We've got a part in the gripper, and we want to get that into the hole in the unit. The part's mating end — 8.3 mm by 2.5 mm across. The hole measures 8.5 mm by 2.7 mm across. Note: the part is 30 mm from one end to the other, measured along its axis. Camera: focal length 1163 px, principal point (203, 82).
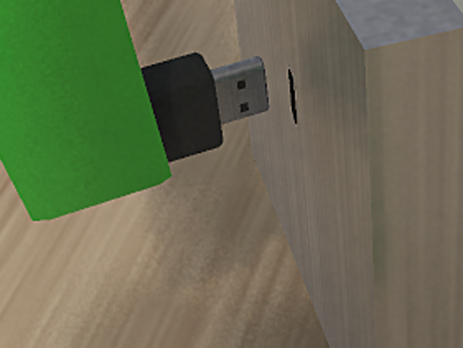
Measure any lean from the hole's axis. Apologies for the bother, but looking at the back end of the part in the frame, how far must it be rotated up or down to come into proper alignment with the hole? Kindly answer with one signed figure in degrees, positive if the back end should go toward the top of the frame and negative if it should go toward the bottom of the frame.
+3.6°
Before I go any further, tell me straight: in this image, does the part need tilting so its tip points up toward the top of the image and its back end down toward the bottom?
No
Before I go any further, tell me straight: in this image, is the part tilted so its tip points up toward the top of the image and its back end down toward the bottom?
Yes
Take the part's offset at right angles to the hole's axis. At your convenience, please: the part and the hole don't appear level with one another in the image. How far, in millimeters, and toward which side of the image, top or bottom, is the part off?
Toward the top, 2.6 mm
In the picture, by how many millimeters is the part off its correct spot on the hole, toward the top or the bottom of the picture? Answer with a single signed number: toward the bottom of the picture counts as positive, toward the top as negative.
-2.6 mm
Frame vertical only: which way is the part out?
Toward the top
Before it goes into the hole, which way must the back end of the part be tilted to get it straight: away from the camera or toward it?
The back end must be tilted 3.5° away from the camera.
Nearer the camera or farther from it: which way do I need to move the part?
Farther from it.
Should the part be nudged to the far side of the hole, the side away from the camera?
Yes
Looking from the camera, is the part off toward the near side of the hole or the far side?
Near side
